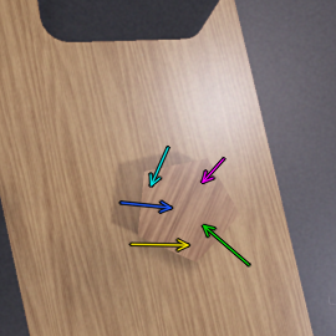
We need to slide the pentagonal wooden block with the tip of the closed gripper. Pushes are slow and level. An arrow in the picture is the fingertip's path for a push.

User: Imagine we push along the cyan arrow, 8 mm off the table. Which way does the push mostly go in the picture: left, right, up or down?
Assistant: down

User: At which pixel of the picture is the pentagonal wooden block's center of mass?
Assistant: (184, 209)

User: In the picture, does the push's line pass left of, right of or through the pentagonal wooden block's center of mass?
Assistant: Left of it

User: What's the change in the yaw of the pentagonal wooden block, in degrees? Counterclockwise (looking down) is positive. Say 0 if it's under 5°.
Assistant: 26
